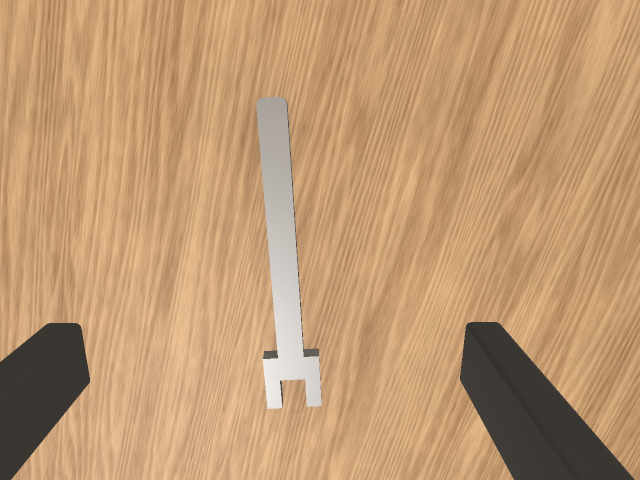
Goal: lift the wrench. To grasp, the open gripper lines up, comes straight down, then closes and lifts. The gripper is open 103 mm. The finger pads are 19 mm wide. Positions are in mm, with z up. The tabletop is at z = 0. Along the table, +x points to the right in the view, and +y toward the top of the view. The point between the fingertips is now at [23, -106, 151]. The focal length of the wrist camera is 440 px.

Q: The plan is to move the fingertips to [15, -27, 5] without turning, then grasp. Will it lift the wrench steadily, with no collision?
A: No
